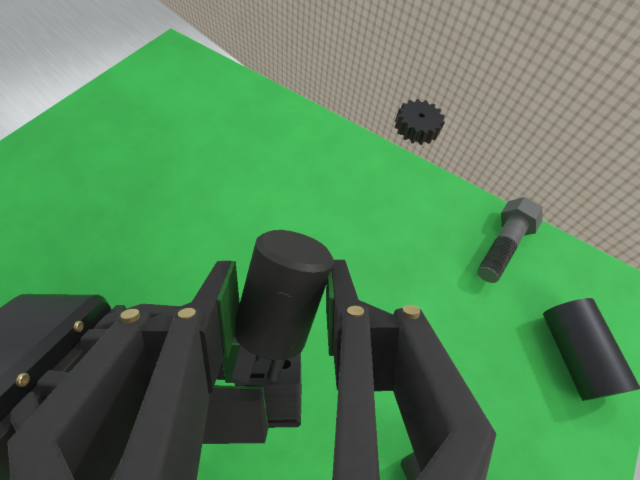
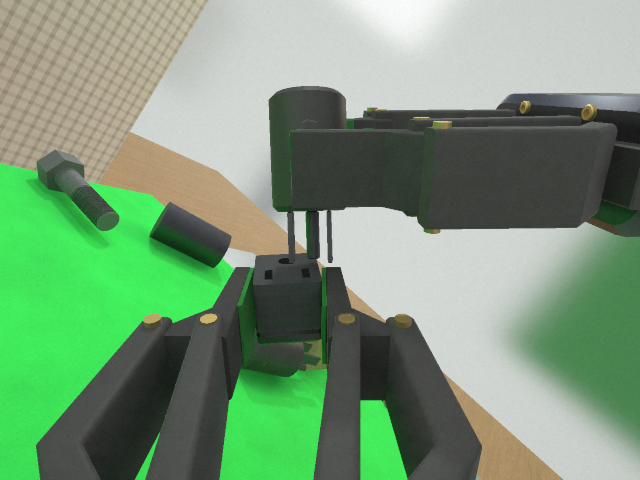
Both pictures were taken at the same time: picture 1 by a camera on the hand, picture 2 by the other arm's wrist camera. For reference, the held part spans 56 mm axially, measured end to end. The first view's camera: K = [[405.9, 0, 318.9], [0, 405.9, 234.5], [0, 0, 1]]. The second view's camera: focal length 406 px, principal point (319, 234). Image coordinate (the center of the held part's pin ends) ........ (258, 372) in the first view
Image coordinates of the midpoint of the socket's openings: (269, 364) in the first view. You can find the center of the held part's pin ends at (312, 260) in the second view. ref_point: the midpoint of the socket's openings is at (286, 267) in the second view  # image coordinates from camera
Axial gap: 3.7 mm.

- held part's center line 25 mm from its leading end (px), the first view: (274, 320)
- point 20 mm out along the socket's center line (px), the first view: (266, 323)
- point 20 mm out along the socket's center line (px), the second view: (284, 213)
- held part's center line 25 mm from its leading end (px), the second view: (310, 187)
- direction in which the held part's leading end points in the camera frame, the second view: [0.03, 1.00, 0.06]
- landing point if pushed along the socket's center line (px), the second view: (312, 270)
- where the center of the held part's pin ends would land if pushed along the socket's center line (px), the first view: (258, 380)
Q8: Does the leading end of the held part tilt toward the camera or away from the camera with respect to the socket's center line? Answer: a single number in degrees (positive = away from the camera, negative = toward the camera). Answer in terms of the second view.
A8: -17
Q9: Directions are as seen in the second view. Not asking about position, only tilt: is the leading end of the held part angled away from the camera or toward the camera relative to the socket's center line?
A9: toward
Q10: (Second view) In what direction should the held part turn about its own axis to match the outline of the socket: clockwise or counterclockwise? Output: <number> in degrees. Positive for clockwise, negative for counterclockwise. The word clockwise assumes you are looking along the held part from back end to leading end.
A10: -9
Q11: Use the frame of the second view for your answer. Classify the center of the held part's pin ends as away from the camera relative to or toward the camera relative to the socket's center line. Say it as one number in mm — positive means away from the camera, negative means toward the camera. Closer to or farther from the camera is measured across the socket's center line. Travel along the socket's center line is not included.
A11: -2.8
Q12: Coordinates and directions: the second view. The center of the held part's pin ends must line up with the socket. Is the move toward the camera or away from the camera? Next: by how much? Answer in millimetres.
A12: away, 2.8 mm
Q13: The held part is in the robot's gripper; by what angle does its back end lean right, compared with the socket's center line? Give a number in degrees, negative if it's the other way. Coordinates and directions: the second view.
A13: -1
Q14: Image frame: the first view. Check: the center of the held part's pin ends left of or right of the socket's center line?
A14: left
